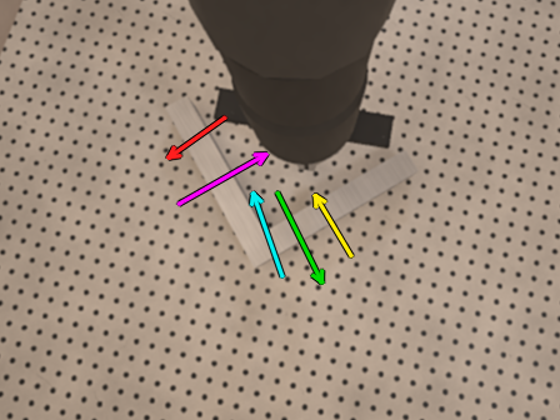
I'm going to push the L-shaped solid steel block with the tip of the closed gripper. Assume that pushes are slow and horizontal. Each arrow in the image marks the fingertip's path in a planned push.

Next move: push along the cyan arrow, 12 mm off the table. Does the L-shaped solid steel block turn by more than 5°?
Yes
